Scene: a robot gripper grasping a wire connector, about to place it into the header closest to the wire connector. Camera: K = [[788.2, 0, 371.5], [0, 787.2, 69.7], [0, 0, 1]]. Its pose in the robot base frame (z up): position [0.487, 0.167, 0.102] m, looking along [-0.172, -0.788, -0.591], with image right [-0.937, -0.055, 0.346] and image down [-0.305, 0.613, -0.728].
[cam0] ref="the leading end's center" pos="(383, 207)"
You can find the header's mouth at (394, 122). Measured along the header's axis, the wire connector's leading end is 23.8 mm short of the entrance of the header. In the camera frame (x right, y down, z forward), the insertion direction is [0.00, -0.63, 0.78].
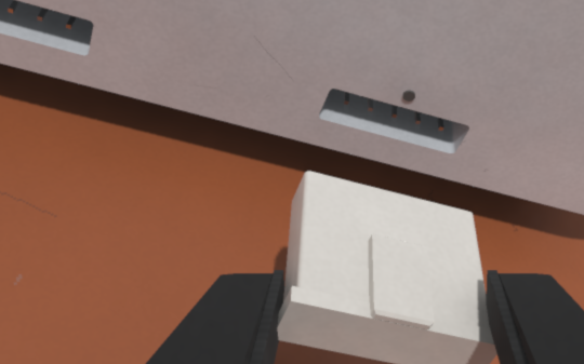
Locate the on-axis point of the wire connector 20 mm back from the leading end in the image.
(388, 335)
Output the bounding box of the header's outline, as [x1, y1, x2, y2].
[317, 87, 471, 154]
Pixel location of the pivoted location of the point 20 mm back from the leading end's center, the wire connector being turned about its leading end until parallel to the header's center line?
(385, 339)
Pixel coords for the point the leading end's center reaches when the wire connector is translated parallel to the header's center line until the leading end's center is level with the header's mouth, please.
(381, 92)
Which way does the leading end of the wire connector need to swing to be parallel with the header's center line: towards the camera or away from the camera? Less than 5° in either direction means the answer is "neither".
neither
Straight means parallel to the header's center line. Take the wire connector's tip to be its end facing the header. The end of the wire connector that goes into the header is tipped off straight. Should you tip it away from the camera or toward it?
toward
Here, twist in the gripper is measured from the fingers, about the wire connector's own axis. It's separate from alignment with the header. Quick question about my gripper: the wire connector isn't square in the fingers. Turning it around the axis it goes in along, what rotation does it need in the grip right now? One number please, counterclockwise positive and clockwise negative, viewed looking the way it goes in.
20.6°
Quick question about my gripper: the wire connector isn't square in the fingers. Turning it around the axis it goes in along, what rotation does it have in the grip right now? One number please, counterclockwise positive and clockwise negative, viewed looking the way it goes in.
-20.6°
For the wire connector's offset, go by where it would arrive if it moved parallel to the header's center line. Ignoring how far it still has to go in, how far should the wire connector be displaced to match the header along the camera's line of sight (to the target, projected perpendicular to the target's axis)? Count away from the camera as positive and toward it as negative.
+6.5 mm
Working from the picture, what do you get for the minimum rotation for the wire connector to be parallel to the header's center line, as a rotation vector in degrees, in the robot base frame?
[-3, 0, 0]
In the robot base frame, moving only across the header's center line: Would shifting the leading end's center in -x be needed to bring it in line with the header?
Yes
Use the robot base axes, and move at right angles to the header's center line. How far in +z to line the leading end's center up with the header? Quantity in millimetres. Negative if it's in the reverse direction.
-5.3
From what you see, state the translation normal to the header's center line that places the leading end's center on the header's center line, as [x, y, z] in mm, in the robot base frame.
[-4.3, -0.3, -5.3]
